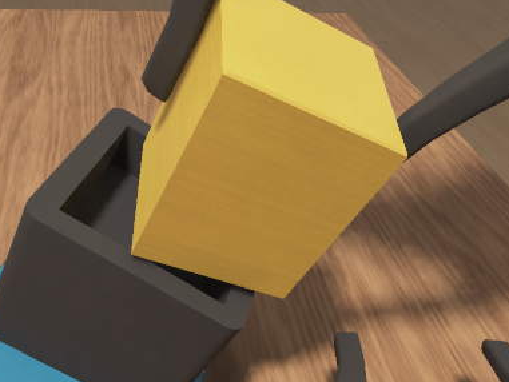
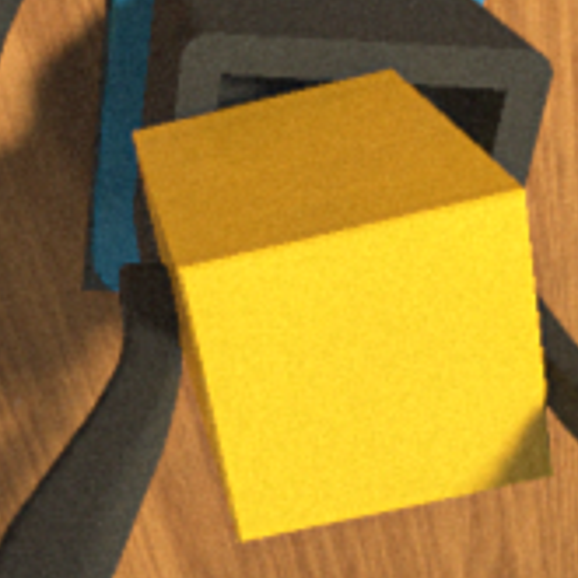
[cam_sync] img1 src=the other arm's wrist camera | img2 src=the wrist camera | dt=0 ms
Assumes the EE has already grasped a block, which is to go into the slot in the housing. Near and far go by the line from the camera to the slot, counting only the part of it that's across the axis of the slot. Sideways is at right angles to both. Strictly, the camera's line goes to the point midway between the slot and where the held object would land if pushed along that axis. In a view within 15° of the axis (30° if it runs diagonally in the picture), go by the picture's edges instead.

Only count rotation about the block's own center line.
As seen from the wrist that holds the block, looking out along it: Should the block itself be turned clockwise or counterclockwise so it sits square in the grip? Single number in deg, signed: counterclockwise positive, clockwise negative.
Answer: -17.2
